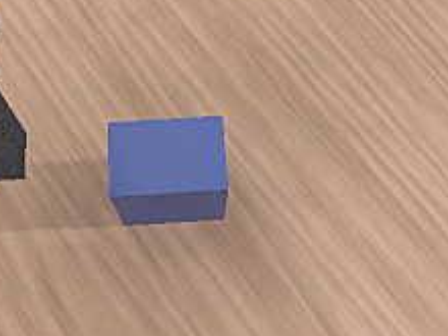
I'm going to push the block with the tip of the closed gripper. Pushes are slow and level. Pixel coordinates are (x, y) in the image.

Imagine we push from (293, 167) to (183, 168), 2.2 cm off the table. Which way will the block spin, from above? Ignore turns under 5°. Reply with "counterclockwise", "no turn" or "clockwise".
no turn
